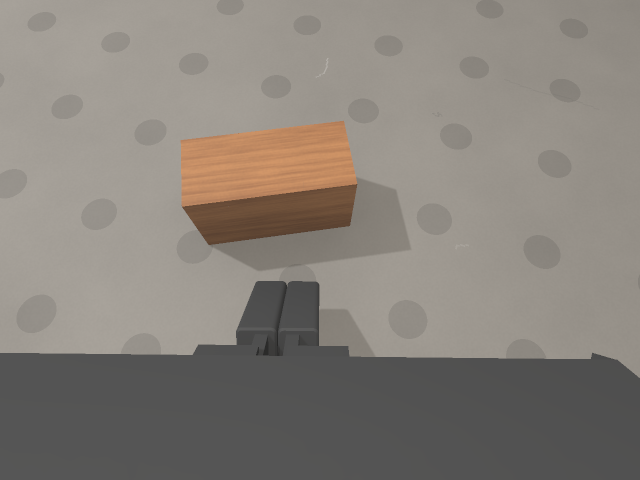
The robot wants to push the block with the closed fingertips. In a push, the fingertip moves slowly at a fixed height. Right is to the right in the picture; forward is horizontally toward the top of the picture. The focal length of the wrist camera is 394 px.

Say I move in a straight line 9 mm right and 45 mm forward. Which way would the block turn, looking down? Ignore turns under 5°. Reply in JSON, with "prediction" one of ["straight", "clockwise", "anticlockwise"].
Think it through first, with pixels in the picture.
The push goes from (287, 309) to (316, 183).
In the picture, it goes mostly up.
The center of mass is at (272, 186). Projected to the push's height, it's at (274, 195).
The push's line passes right of the center of mass.
Pushing up, right of the center of mass, turns it counterclockwise.
Answer: {"prediction": "anticlockwise"}
